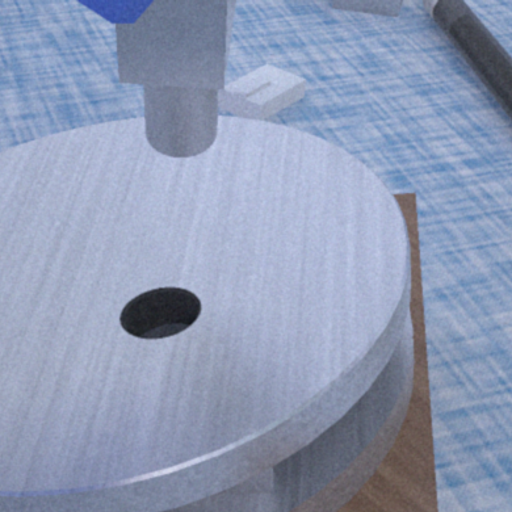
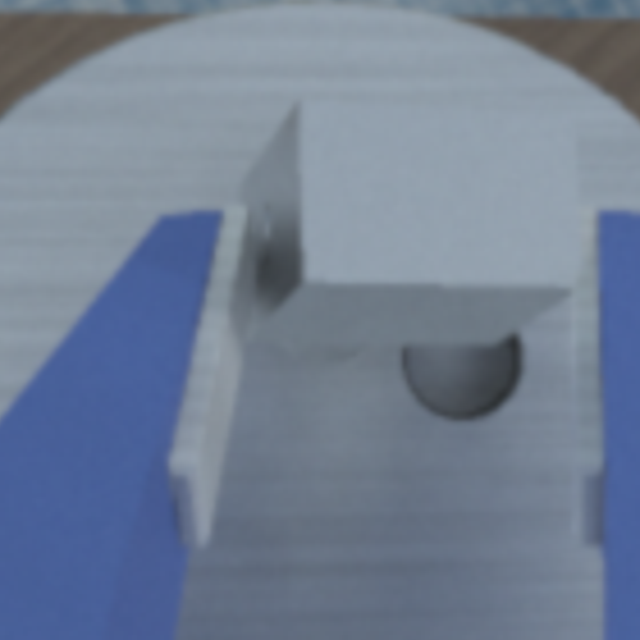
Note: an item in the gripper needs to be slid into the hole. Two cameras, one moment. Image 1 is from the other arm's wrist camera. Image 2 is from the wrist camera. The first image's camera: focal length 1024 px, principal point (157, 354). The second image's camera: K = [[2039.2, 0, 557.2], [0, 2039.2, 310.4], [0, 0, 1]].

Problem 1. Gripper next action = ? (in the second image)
Swing the item's tail end 12° left and 11° down in the image, pivoting on its tip. Move the item 13.0 mm right and 4.3 mm down in the image. Then push it straight in.
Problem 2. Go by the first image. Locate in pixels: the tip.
(181, 134)
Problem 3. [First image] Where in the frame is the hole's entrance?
(160, 312)
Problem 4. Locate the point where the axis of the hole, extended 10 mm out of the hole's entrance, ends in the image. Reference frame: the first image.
(146, 251)
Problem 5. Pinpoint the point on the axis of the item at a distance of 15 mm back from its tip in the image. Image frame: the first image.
(180, 36)
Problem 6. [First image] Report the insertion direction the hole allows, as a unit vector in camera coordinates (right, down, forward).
[0.18, 0.75, 0.63]
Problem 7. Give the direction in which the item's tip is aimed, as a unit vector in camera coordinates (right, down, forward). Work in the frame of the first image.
[0.02, 0.60, 0.80]
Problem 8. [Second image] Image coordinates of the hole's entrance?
(463, 359)
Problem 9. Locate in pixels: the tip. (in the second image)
(322, 308)
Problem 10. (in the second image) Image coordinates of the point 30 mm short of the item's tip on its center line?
(421, 215)
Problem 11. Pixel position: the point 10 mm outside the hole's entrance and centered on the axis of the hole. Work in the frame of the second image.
(473, 360)
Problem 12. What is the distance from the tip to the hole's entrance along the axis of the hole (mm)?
19.0 mm
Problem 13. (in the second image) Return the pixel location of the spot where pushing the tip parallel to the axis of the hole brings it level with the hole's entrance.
(319, 312)
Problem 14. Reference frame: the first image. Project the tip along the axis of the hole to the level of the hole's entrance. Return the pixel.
(204, 253)
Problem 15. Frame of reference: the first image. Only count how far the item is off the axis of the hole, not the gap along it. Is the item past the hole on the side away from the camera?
Yes
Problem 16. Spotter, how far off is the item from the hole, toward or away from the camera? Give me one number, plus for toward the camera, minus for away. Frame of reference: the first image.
-11.5 mm
